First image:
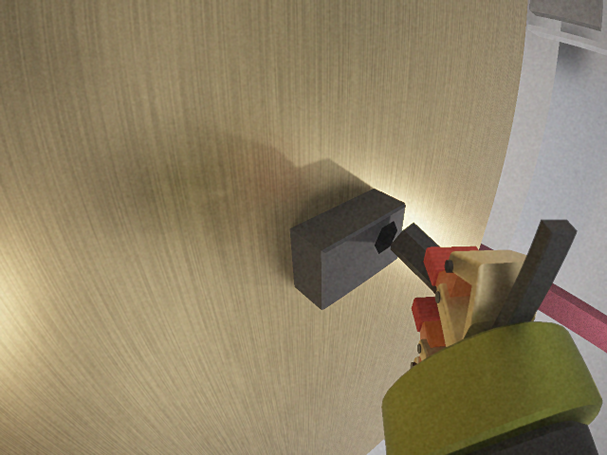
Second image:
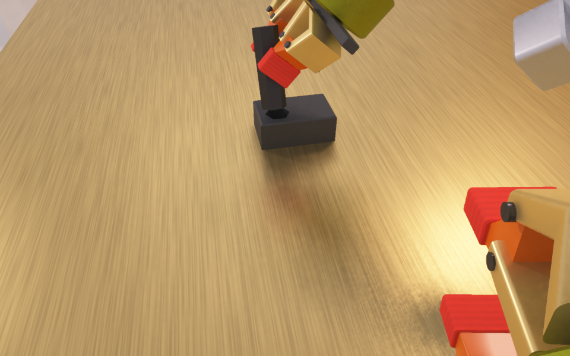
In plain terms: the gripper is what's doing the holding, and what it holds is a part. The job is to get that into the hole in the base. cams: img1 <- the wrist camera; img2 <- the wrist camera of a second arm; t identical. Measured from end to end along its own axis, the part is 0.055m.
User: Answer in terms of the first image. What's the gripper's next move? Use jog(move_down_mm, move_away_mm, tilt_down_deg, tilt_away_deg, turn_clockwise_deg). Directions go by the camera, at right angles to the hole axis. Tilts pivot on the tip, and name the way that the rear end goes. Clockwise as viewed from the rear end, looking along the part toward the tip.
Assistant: jog(4.4, 0.0, -14, -15, 0)
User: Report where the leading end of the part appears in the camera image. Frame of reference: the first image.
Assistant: x=401, y=235
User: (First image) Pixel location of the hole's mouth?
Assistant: x=386, y=237
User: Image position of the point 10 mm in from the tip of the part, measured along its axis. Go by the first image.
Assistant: x=417, y=250
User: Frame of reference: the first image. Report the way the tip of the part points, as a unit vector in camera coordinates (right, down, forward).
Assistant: [-0.63, -0.66, 0.40]
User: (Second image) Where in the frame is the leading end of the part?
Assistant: x=274, y=107
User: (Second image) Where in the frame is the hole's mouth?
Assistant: x=277, y=113
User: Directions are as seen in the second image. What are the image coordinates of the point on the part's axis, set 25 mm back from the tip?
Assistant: x=270, y=71
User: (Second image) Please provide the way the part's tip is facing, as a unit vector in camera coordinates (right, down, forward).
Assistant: [0.11, 0.93, 0.35]
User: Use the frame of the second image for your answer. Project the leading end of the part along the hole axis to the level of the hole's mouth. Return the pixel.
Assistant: x=274, y=115
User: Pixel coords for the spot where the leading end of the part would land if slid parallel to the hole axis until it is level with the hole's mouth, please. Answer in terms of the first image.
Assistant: x=390, y=229
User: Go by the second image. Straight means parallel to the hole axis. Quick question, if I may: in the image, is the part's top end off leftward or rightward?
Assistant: It is off 6.0° leftward.
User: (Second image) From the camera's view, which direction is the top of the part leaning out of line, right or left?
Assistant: Left
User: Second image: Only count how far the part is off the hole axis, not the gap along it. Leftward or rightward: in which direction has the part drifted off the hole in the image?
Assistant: Leftward
